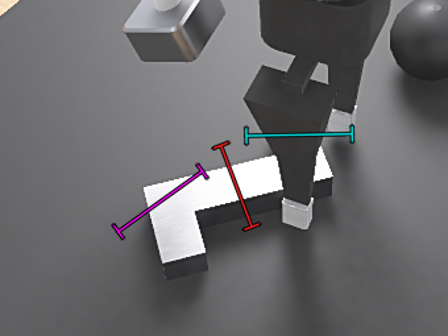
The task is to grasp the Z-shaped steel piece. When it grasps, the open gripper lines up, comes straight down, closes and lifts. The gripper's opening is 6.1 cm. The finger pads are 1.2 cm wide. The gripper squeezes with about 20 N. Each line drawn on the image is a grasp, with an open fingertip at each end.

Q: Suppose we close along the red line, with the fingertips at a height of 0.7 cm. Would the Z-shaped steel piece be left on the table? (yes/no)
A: no
